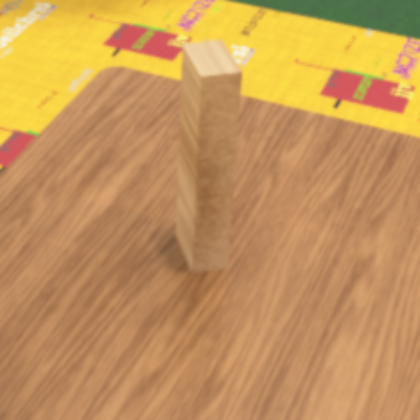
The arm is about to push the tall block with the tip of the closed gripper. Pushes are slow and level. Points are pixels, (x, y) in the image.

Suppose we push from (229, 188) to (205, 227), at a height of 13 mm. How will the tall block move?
It slides, and turns counterclockwise by about 30° (seen from above).
